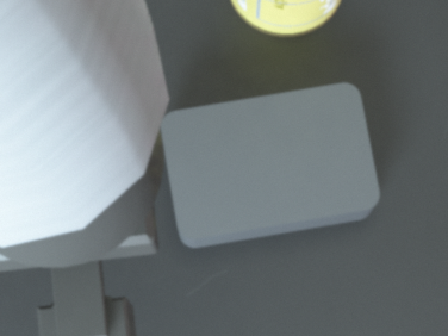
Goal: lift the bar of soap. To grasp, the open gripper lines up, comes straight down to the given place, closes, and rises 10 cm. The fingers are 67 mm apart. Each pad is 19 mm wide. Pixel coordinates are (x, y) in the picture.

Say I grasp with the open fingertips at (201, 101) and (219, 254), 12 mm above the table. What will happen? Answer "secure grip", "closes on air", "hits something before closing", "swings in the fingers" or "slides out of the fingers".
secure grip
